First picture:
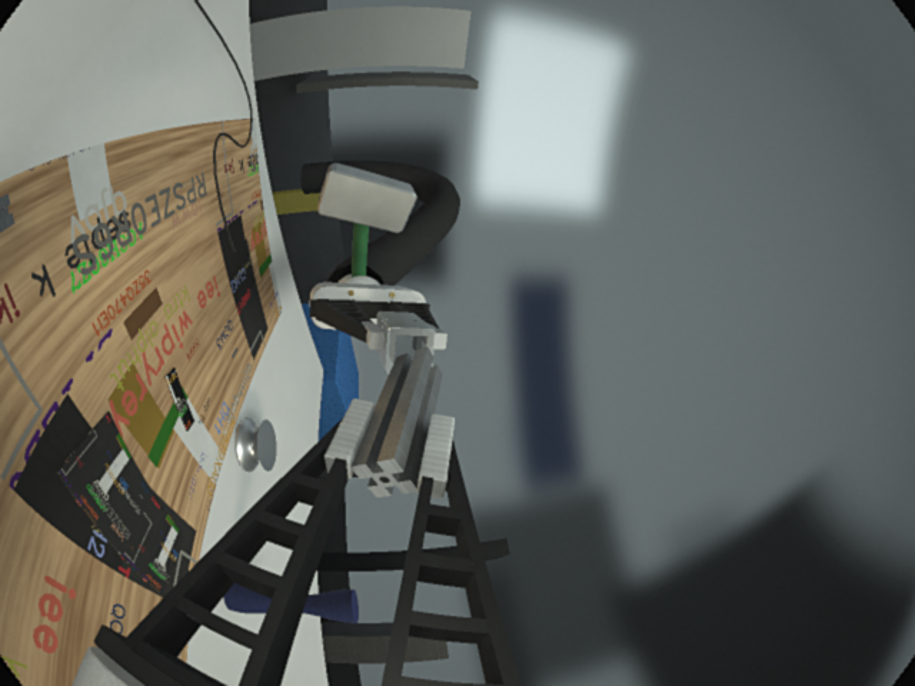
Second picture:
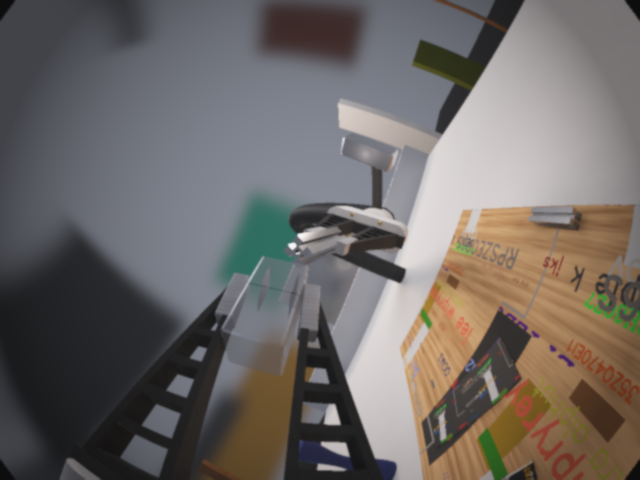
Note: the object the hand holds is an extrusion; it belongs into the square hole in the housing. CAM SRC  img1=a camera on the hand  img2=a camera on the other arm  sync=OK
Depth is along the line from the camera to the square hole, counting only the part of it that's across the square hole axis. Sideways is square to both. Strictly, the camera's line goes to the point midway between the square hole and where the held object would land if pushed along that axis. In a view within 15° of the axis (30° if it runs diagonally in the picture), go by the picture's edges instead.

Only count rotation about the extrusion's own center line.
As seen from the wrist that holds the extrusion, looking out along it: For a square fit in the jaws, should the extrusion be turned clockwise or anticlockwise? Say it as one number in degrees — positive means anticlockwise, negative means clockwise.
-31
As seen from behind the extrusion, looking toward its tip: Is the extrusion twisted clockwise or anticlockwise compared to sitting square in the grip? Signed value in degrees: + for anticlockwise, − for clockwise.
31
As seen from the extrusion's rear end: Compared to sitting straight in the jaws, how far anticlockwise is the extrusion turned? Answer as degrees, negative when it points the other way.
31
